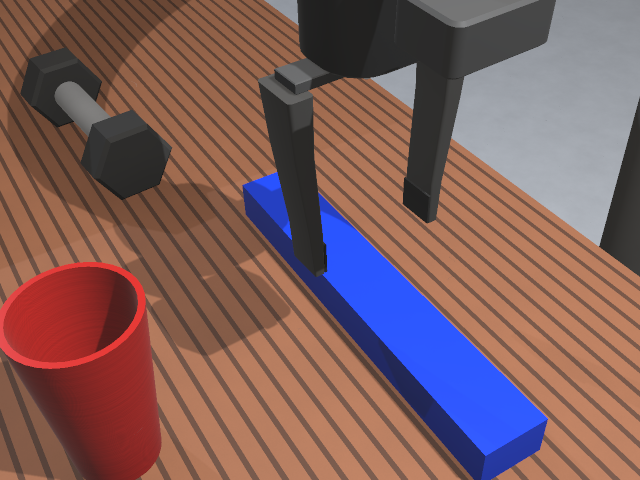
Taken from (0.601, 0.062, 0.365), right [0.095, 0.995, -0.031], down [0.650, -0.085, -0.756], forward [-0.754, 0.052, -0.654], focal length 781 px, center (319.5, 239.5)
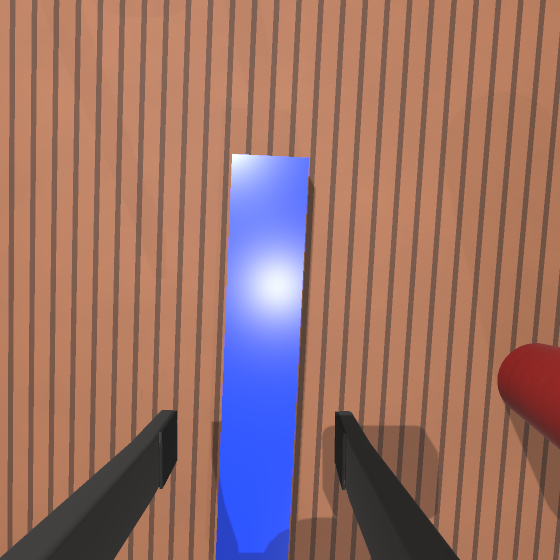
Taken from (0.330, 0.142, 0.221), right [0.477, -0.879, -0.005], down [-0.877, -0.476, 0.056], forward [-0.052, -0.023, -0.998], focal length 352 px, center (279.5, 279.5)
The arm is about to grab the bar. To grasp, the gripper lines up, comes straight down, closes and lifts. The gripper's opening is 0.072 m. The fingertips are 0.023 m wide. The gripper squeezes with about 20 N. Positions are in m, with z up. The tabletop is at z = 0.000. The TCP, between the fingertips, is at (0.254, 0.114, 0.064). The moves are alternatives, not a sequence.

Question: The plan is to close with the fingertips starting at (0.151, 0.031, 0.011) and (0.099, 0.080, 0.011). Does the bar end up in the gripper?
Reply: No

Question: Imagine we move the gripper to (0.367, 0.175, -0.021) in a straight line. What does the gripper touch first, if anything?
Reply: The table

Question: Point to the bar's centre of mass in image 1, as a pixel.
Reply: (369, 298)

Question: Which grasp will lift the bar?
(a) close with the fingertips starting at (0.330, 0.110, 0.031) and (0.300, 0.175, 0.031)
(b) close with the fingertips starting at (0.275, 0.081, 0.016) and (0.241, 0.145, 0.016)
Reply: (b)

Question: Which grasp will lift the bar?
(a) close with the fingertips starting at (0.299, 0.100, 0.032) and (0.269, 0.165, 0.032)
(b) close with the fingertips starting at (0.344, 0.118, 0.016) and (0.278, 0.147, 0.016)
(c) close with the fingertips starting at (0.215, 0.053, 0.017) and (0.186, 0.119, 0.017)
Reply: (c)

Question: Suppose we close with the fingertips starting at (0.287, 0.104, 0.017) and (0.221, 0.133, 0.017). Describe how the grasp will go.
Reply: A finger hits the bar on the way in.
